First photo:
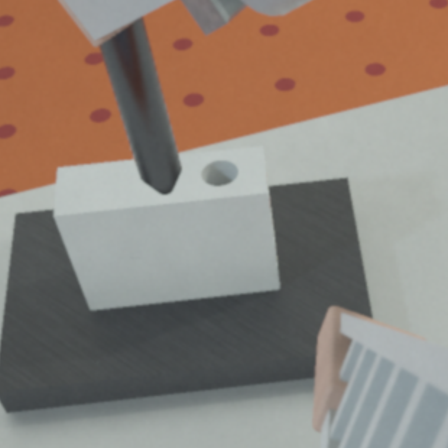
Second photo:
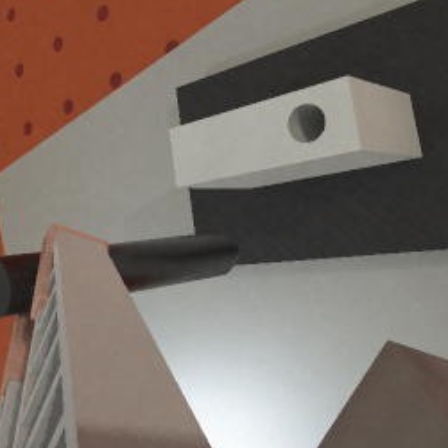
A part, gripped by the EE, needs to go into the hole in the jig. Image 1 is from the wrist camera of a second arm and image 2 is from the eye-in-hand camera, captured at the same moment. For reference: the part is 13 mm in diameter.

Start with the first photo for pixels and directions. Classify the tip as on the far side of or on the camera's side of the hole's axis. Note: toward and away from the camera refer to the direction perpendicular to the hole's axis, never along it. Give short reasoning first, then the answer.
The first photo: tip at (165, 189), hole at (219, 173)
The second photo: tip at (232, 251), hole at (306, 123)
Let g be the gap along the axis, d the offset away from the first photo's camera, and s the offset to the right in the first photo
s ≈ -18.5 mm
In the first photo it looks -2.2 mm out along the axis: 0.74 g + 0.67 d + 0.02 s = -2.2
In the second photo it looks 42.6 mm across the axis (down is positive): -0.87 d - 0.49 s = 42.6
Solving: g = 32.4 mm, d = -38.5 mm
So: camera's side
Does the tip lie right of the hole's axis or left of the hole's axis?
left
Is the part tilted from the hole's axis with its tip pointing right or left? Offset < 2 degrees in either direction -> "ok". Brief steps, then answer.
Tip at (165, 189)
50 mm back along its center line: (127, 54)
If it were straight, that would be at (131, 50)
The difference has a component of 5.0 px left
At about 3.83 px/mm, that's 5.0 / 3.83 = 1.3 mm
Its back end leans asin(1.3 / 50) = 1° that way, so its tip points right
So: ok
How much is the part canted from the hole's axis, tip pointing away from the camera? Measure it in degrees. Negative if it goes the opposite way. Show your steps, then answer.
If it were straight, the part would be seen about 47° from end-on
It's seen about 46° from end-on
Its back end leans 47 - 46 = 1° towards the camera, so its tip points away from the camera
So: 1
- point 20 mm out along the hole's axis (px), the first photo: (212, 129)
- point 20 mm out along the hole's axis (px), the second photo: (274, 118)
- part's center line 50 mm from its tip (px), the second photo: (115, 269)
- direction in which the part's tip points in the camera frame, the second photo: [0.76, 0.01, 0.65]
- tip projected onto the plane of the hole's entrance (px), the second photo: (287, 245)
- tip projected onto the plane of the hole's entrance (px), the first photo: (183, 260)
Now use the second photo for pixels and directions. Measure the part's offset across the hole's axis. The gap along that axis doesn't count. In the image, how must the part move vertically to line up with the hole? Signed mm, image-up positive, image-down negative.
+42.2 mm
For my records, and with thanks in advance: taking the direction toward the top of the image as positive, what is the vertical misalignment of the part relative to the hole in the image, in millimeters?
-42.2 mm
